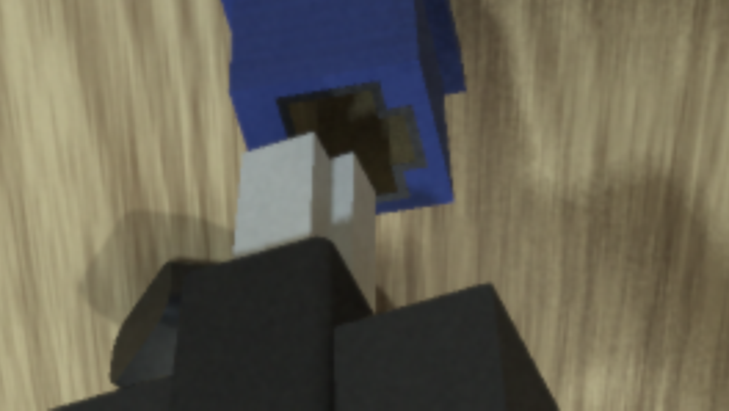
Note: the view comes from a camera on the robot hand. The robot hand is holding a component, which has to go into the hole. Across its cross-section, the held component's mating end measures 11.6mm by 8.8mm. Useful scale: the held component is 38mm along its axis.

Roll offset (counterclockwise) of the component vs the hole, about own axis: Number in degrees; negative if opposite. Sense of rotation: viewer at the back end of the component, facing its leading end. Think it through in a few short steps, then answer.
Across its leading end, its midline runs from (258, 201) to (352, 174)
Matched to the hole, that would run from (255, 195) to (355, 181)
So it's rolled about 11° counterclockwise
So: 11
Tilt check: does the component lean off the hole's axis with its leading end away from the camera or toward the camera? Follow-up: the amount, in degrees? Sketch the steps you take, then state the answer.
If it were straight, the component would be seen about 45° from end-on
It's seen about 44° from end-on
Its back end leans 45 - 44 = 1° toward the camera, so its leading end points away from the camera
So: Away, 1°
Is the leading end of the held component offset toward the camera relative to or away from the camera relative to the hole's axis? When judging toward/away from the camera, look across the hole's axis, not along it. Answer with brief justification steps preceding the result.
Leading end at (305, 188), hole at (343, 148)
Gap along the axis ≈ 3.3 mm
Pushed straight in, it lands at (305, 160)
Its miss has a component of 11.1 px away from the camera
Scale that way ≈ 8.41 px/mm
Offset = 11.1 / 8.41 = 1.3 mm
So: Away
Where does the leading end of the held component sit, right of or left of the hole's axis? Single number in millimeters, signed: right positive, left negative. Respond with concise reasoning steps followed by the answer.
Leading end at (305, 188), hole at (343, 148)
Gap along the axis ≈ 3.3 mm
Pushed straight in, it lands at (305, 160)
Its miss has a component of 39.1 px left
Scale that way ≈ 11.49 px/mm
Offset = 39.1 / 11.49 = 3.4 mm
So: -3.4
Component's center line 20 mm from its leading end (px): (296, 376)
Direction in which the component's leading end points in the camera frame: [0.03, -0.51, 0.86]
